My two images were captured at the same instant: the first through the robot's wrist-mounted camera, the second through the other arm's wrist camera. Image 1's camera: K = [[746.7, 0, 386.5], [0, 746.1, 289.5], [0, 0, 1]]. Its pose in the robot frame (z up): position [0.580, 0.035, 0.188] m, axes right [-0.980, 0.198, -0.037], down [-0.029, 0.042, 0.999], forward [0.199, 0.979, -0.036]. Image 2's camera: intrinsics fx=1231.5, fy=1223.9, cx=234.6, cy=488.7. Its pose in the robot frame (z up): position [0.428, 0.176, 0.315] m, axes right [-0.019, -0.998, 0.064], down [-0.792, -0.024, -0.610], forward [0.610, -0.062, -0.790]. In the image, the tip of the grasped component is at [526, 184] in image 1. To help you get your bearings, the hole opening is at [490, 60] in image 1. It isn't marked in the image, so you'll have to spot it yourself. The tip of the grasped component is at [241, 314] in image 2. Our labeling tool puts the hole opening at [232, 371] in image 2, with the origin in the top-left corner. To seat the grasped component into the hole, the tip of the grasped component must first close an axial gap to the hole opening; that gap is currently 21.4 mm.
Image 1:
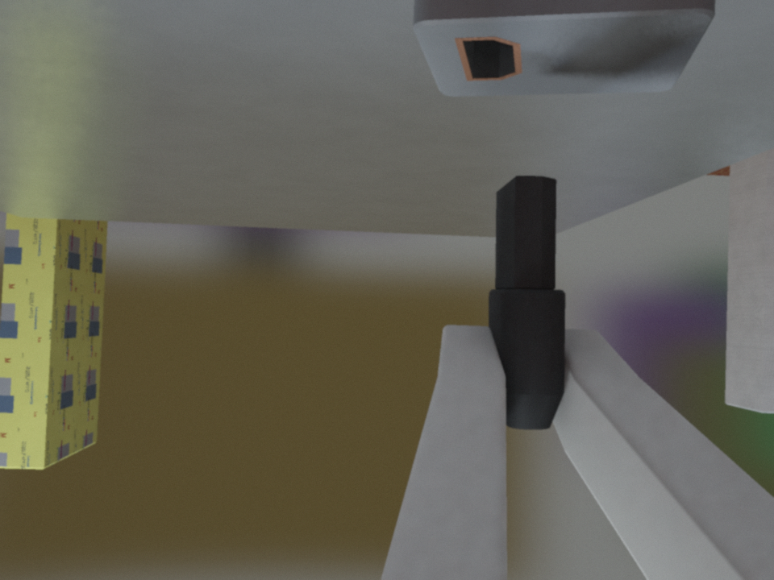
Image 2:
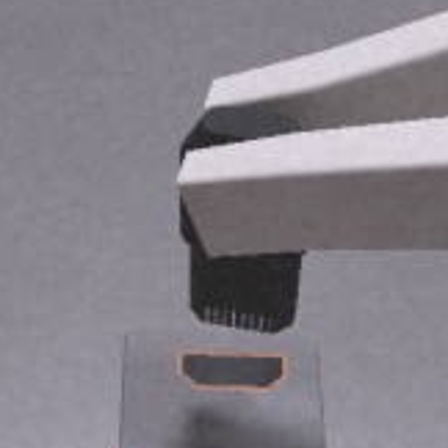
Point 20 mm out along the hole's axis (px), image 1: [487, 176]
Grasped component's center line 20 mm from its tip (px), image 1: [524, 302]
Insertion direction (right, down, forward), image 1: [0.04, -1.00, 0.04]
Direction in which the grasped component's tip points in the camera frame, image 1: [0.01, -1.00, 0.00]
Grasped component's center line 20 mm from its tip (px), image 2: [245, 226]
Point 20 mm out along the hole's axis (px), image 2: [239, 294]
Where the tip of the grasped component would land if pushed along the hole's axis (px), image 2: [234, 396]
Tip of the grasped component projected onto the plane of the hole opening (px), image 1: [530, 58]
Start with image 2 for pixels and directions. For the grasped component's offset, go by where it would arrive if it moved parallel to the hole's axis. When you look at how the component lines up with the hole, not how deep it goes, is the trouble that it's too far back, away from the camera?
No
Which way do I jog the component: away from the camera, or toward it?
away
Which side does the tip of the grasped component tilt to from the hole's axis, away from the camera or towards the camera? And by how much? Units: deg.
1.2 degrees away
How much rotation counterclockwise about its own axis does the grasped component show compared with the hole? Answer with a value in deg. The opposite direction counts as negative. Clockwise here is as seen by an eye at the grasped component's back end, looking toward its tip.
-12.4
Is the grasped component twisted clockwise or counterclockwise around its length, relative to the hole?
Clockwise
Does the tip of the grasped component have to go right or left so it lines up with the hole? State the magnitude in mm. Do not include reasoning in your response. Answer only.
1 mm left
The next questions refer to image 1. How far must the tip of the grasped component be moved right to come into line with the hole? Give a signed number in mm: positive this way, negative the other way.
-7
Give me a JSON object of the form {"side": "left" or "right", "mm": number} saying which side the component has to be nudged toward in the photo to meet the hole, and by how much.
{"side": "left", "mm": 7}
